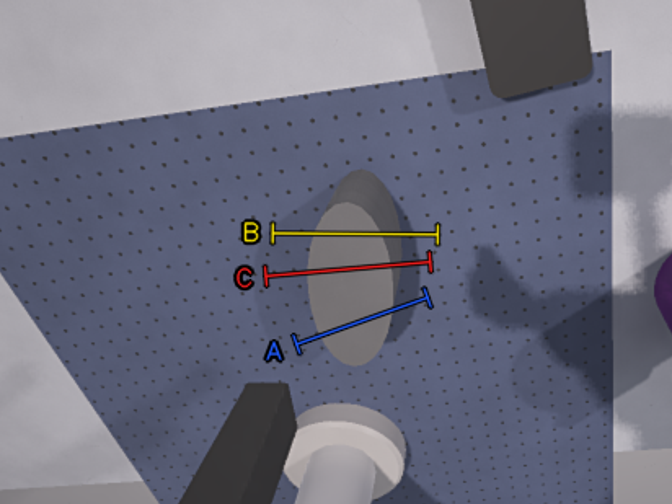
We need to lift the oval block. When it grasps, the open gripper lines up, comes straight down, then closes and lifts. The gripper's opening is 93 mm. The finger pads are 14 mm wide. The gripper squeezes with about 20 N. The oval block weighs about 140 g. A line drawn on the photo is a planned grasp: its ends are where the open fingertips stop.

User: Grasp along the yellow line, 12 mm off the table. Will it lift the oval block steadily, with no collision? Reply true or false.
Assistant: true
